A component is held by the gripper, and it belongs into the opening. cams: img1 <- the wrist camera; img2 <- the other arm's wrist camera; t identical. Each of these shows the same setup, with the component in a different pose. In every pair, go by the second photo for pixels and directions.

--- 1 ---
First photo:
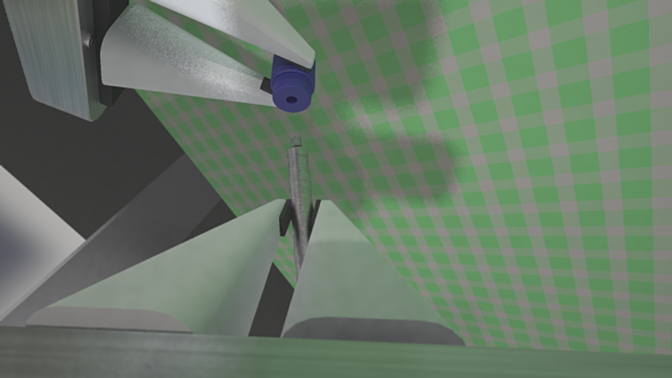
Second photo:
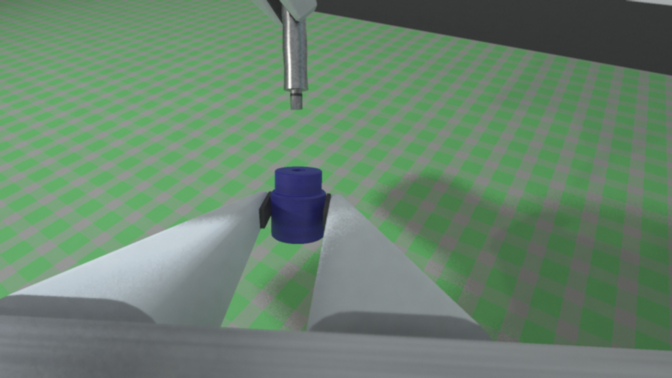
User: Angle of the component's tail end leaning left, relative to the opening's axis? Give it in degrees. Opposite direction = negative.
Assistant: 1
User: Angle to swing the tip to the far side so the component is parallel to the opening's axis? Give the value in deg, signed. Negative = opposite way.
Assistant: 6

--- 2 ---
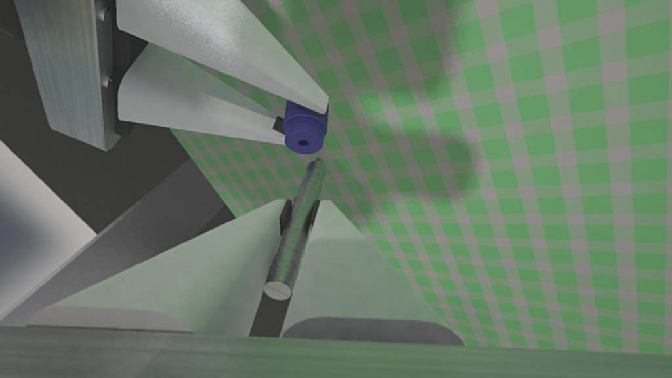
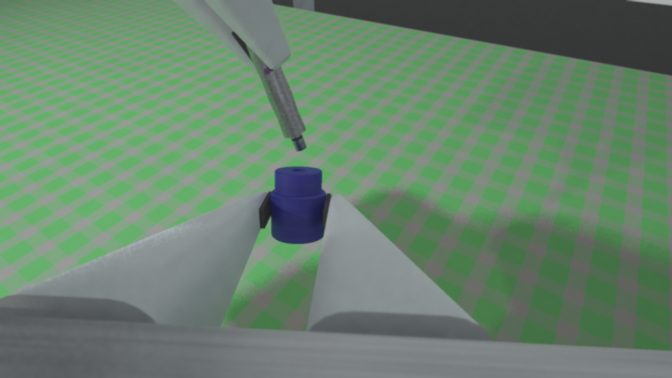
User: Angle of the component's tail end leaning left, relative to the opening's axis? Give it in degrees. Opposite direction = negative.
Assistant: 21
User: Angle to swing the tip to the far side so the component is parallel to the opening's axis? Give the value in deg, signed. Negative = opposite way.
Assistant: -14

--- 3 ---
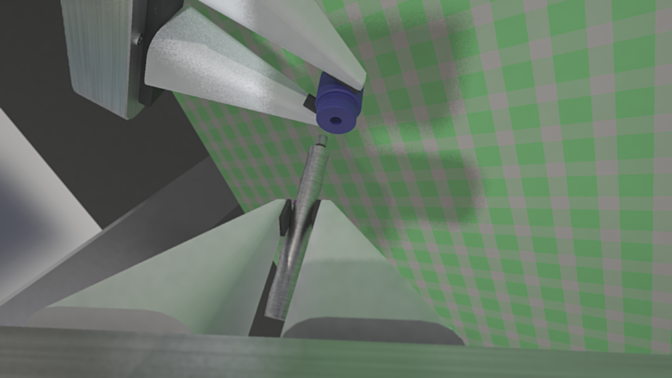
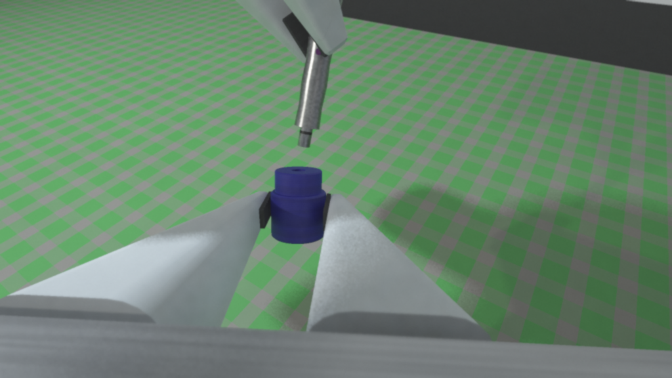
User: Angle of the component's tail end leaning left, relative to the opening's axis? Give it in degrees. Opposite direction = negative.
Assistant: -9
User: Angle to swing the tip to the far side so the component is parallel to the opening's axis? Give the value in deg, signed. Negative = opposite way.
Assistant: -2

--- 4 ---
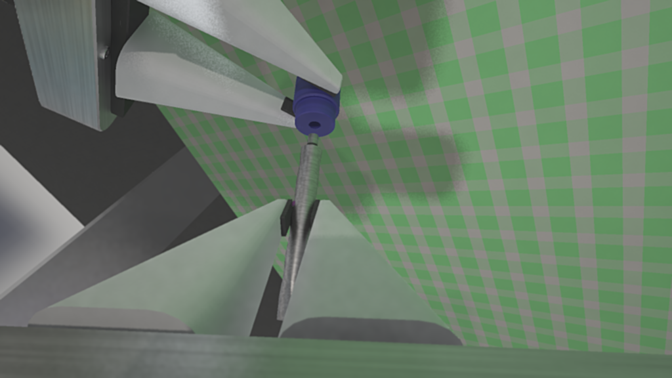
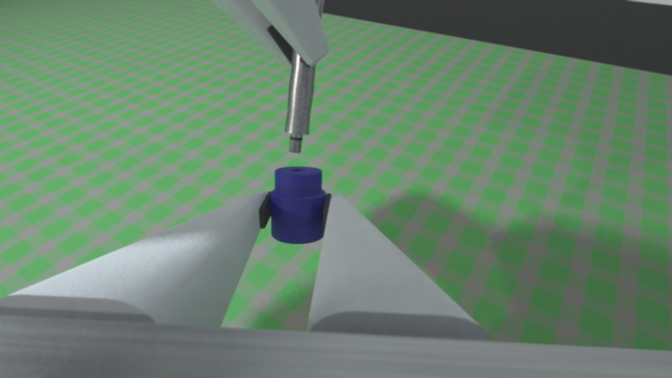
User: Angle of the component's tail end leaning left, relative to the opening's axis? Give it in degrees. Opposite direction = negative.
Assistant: -6
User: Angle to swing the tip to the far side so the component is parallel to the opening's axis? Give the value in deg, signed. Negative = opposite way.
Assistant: -1
